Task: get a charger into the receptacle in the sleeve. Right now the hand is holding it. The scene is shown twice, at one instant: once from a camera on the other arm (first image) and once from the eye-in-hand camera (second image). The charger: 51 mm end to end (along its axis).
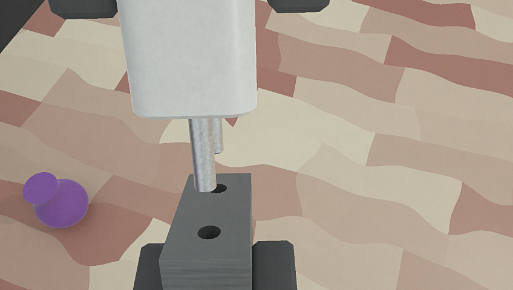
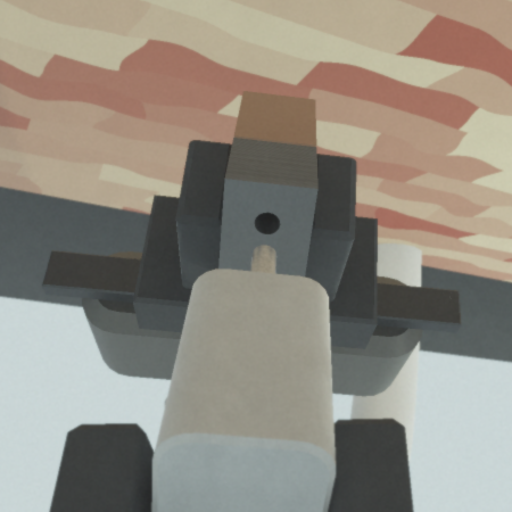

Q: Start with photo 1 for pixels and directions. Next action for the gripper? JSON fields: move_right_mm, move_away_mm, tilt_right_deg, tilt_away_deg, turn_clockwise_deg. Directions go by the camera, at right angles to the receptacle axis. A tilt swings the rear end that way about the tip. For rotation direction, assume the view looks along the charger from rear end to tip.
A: {"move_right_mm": 0.0, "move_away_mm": 0.1, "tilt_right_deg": 0, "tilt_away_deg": 0, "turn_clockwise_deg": 0}
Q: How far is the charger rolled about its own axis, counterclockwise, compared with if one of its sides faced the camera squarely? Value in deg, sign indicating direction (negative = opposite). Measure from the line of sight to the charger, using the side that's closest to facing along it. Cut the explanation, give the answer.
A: -8
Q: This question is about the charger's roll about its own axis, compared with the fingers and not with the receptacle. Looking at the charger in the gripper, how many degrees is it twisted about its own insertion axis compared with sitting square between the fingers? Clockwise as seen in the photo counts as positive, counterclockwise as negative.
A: 8°
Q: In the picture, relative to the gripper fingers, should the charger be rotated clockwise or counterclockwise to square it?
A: It should be rotated counterclockwise.
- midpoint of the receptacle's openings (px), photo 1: (213, 208)
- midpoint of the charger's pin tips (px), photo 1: (210, 168)
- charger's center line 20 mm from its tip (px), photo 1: (204, 79)
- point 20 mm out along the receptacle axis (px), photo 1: (207, 127)
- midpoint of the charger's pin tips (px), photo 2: (260, 296)
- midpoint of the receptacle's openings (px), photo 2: (262, 264)
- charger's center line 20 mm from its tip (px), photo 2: (252, 370)
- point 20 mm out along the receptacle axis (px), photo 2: (256, 329)
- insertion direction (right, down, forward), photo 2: [-0.02, -0.53, 0.84]
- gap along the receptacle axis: 1.03 cm
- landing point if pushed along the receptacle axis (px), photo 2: (262, 264)
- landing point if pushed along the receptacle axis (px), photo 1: (213, 208)
